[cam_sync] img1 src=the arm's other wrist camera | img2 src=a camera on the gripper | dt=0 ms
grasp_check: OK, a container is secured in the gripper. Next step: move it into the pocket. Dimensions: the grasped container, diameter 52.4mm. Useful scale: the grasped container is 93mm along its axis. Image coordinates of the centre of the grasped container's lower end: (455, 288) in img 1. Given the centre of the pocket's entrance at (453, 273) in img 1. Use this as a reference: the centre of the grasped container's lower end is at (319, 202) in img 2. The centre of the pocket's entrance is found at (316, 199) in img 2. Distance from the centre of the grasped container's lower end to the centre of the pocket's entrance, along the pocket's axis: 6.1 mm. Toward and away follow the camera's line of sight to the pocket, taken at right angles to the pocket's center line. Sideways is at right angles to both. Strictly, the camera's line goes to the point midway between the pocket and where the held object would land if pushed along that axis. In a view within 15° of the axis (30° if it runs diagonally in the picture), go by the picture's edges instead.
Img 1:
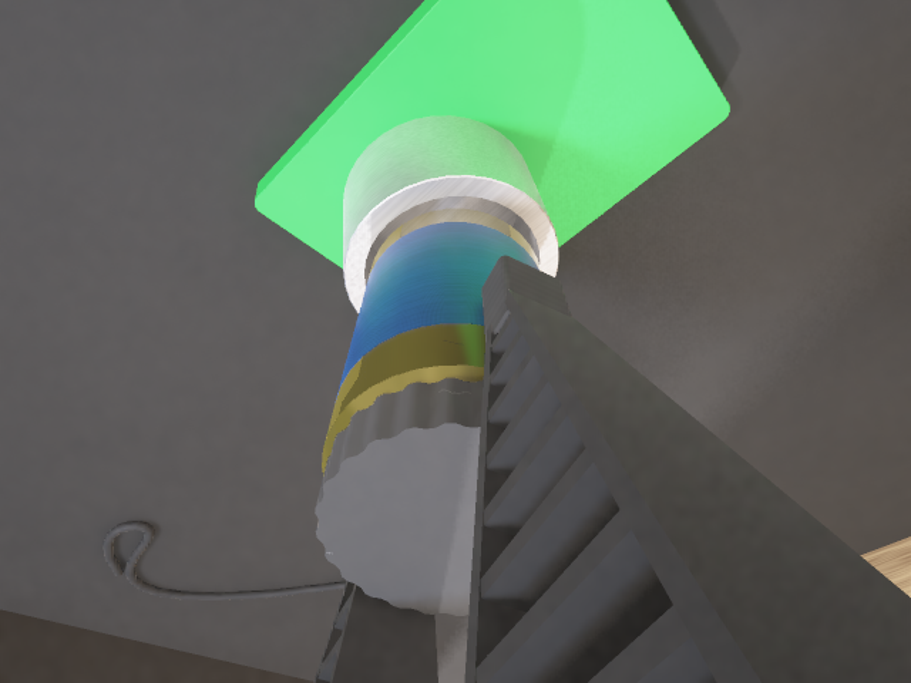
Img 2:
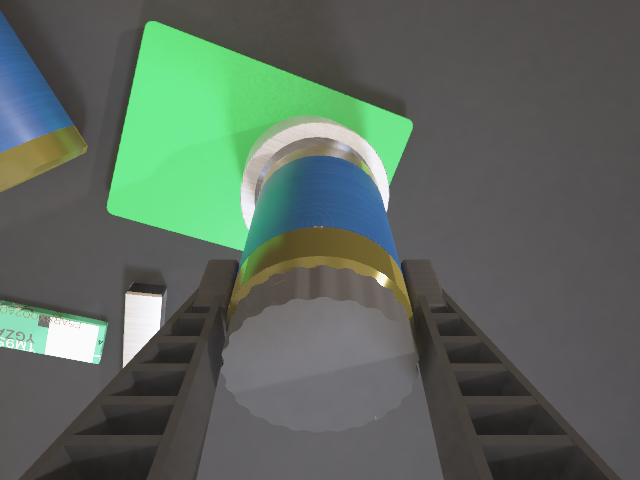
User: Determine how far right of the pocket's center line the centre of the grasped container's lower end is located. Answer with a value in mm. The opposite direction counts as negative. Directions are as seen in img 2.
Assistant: +0.9
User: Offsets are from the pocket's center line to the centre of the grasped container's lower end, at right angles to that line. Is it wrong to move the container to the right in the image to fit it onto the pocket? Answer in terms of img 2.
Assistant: Yes
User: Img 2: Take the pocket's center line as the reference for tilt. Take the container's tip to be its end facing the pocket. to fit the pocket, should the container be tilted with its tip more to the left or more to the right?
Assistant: left
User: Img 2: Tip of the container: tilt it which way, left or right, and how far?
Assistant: 11° to the left
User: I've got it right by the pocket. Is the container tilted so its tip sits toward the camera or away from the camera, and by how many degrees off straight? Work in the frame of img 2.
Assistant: Tip toward the camera, 8°
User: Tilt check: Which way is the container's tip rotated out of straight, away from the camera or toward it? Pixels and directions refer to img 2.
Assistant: The tip is rotated 8° toward the camera.
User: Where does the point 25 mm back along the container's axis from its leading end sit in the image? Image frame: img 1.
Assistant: (455, 331)
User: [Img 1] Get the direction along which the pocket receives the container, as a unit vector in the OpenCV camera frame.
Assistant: [-0.13, -0.69, 0.71]
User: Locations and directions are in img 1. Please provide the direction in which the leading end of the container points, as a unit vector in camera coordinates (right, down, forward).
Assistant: [0.00, -0.54, 0.84]
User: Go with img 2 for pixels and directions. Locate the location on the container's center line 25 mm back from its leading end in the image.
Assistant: (319, 232)
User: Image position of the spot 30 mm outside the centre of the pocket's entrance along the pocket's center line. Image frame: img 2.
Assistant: (325, 219)
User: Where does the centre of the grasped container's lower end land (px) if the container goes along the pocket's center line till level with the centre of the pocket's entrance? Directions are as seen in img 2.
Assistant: (318, 198)
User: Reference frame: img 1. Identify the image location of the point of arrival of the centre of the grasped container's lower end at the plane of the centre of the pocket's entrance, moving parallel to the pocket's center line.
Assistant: (453, 276)
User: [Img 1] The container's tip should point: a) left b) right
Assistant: a
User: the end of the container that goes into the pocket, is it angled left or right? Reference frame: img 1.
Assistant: right
